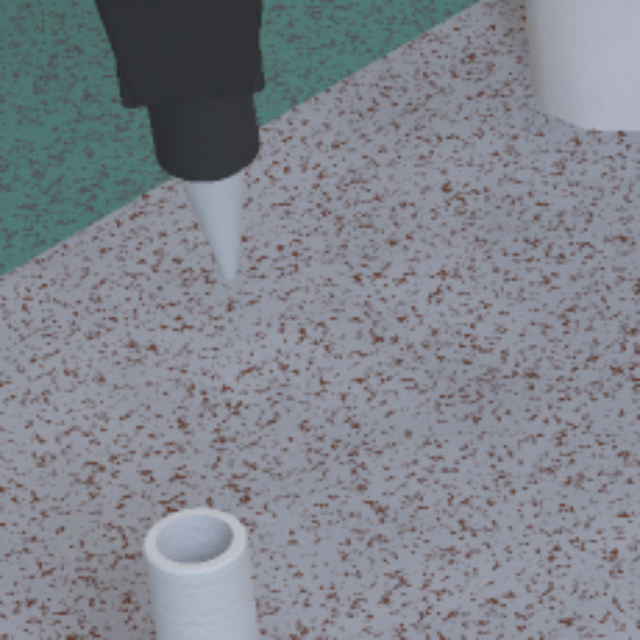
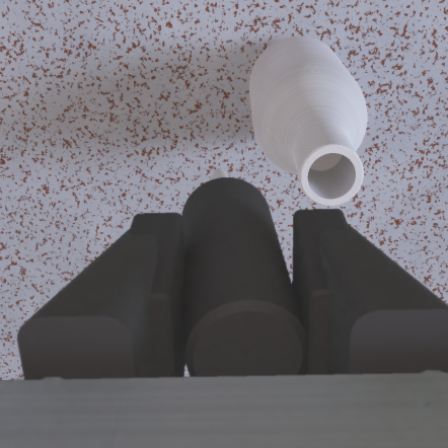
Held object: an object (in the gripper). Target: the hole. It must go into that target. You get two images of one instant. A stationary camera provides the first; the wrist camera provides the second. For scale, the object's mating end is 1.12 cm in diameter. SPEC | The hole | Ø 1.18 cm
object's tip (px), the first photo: (229, 275)
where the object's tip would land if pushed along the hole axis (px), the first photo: (248, 423)
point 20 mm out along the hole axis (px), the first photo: (180, 434)
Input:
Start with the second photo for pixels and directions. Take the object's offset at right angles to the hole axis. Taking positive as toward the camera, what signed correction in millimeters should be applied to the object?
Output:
-15 mm
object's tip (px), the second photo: (218, 173)
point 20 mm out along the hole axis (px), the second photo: (342, 204)
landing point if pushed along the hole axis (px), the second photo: (220, 137)
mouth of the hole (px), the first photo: (194, 539)
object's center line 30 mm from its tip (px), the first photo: (203, 119)
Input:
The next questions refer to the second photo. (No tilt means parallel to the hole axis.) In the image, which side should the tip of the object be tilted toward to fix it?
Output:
Right
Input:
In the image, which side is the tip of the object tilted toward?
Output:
Left
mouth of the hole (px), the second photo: (331, 176)
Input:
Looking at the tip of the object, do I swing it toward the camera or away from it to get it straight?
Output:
Away
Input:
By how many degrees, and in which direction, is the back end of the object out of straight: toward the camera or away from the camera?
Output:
3°, away from the camera
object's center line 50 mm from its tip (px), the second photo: (236, 286)
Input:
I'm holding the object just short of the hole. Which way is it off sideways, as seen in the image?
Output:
Left.
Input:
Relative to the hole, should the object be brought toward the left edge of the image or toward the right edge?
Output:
It should be brought toward the right edge.
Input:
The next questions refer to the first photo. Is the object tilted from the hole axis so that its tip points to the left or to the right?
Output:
right
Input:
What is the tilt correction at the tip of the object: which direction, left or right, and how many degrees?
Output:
Left, 2°
